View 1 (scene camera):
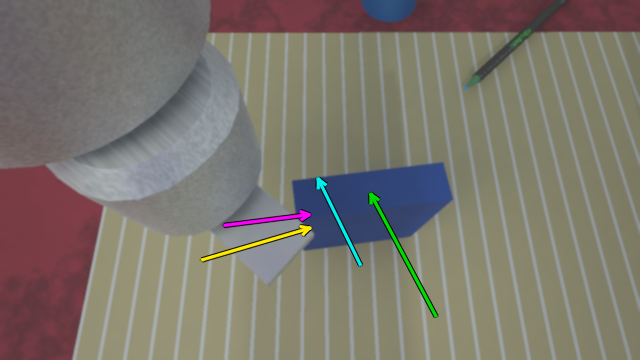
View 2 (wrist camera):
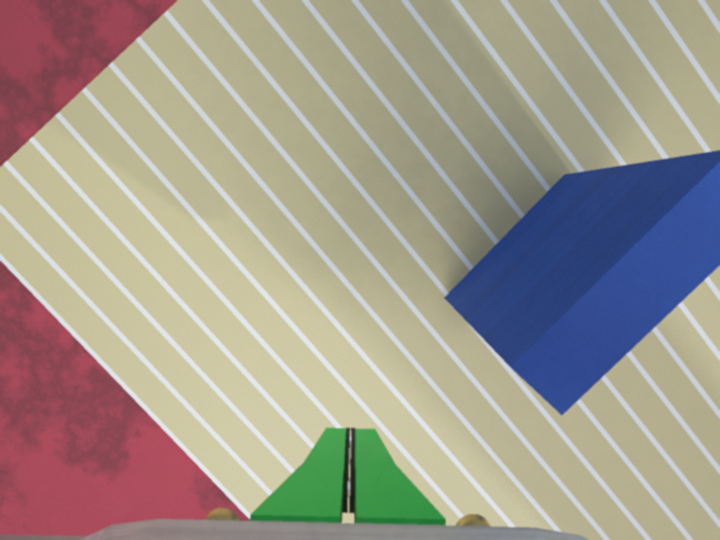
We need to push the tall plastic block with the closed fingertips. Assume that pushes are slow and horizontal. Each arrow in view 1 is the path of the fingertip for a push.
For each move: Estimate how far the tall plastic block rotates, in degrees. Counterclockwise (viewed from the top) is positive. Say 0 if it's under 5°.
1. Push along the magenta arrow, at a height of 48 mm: 0
